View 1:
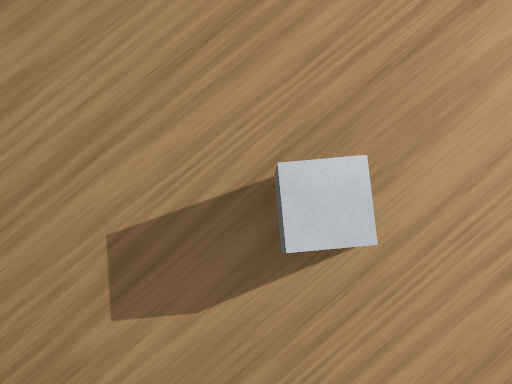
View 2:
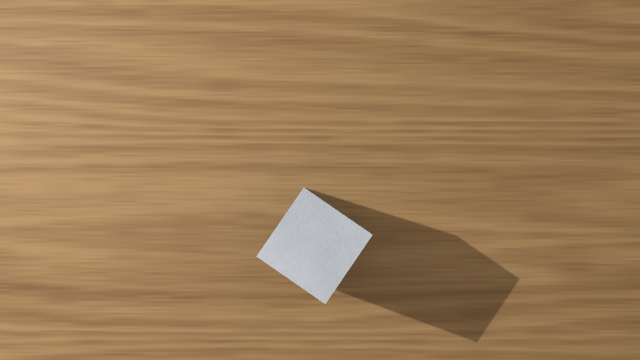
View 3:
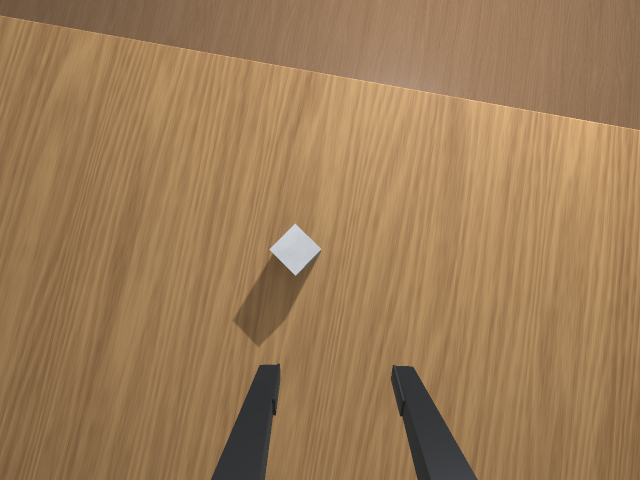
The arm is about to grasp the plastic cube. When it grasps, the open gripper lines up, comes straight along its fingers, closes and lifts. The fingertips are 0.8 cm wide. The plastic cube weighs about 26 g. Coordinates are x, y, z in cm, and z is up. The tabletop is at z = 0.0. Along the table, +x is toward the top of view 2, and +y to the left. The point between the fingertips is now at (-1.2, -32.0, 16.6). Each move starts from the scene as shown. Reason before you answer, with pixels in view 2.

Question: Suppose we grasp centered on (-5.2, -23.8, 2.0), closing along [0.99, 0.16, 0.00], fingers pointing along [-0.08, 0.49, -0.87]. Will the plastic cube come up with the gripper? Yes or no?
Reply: Open fingertips: (246, 193) and (265, 312)
Their height above the table: 2.0 cm
Way in: clear.
The fingers overlap it by 1.5 cm from their tips.
They meet a corner or a slope.
That's too steep for friction to hold.
Answer: No

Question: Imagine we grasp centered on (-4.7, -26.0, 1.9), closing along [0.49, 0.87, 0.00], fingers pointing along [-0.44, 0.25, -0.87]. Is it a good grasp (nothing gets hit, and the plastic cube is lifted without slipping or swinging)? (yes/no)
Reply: Open fingertips: (259, 211) and (364, 270)
Their height above the table: 1.9 cm
Way in: clear.
The fingers overlap it by 1.6 cm from their tips.
Width at the pads: 3.1 cm
Once gripped, the pads press on it head-on.
Weight: about 26 g
Center of mass: (315, 240)
The pads can hold that.
Answer: yes
